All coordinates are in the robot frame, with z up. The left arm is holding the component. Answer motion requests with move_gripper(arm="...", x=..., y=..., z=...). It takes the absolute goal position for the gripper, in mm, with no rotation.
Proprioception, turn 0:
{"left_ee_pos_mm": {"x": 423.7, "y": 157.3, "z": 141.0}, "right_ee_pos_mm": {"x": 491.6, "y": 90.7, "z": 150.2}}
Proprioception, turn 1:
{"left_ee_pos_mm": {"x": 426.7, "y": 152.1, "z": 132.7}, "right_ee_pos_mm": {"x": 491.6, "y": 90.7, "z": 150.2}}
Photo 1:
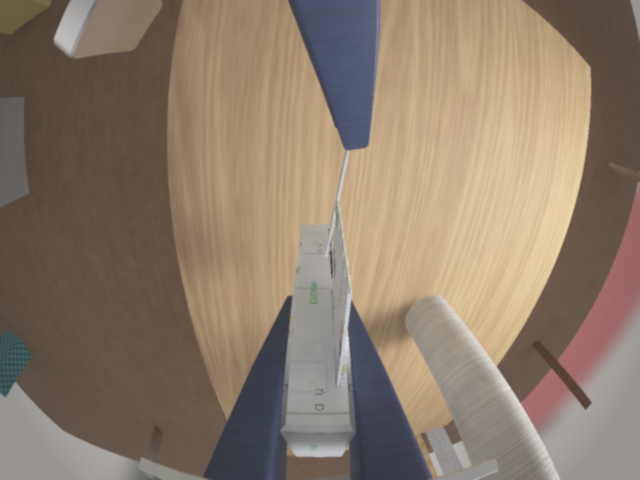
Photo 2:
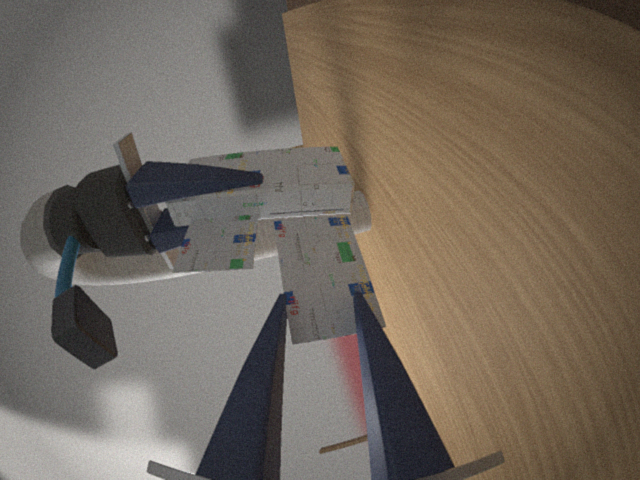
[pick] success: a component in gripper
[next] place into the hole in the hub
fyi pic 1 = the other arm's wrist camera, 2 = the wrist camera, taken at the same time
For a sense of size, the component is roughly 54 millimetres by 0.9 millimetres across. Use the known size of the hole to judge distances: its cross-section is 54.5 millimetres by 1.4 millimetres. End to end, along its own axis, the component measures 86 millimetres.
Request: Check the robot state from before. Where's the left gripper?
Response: {"x": 426.7, "y": 152.1, "z": 132.7}
